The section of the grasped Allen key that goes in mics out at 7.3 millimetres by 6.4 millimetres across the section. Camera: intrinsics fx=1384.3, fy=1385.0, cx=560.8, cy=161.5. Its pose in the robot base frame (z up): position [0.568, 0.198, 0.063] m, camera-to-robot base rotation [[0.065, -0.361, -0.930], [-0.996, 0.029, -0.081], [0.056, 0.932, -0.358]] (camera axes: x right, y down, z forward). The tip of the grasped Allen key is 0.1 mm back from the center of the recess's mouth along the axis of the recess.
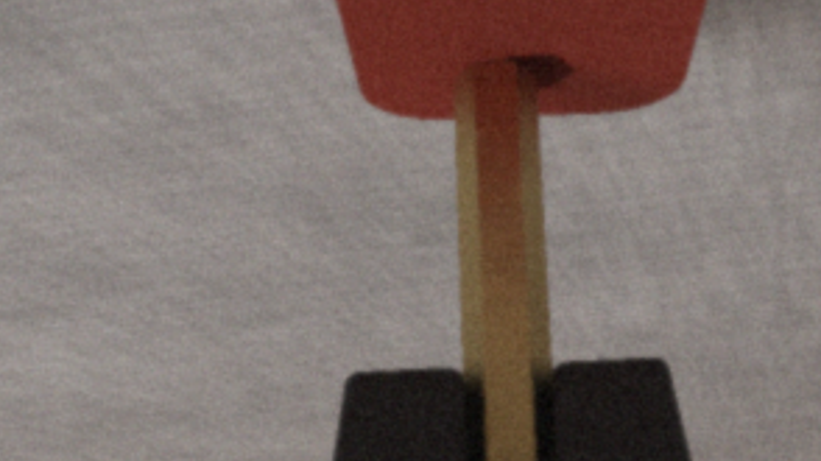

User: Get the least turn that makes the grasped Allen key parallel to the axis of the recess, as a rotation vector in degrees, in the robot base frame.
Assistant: [0, 0, 0]
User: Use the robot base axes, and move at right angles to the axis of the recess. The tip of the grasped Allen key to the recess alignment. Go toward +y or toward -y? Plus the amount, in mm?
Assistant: -y, 3 mm
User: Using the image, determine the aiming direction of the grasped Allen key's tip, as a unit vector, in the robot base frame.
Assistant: [0.00, 0.00, -1.00]
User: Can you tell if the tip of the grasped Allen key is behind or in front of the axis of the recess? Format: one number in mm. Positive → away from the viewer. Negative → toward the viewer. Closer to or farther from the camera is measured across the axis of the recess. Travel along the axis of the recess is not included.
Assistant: 0
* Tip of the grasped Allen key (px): [494, 73]
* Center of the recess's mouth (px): [532, 71]
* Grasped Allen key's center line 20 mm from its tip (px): [504, 293]
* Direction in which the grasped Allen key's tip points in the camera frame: [-0.06, -0.93, 0.36]
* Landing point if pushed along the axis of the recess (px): [494, 72]
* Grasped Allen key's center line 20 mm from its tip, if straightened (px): [504, 293]
